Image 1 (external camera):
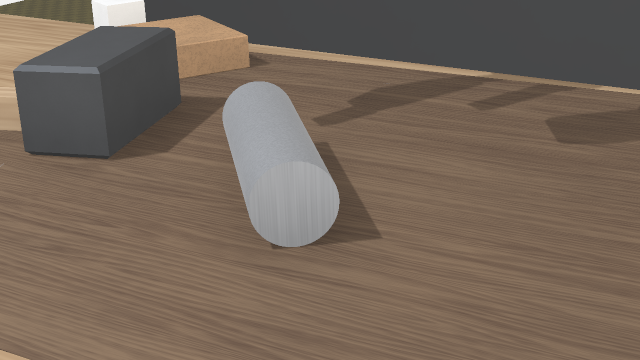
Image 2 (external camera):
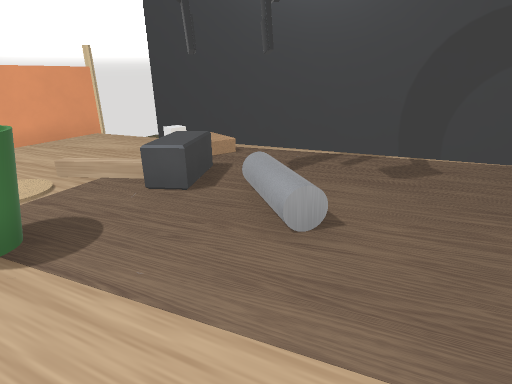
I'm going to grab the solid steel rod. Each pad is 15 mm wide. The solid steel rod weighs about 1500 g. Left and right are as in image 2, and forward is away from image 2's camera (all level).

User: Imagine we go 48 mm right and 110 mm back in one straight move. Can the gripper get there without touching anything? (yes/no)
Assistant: yes
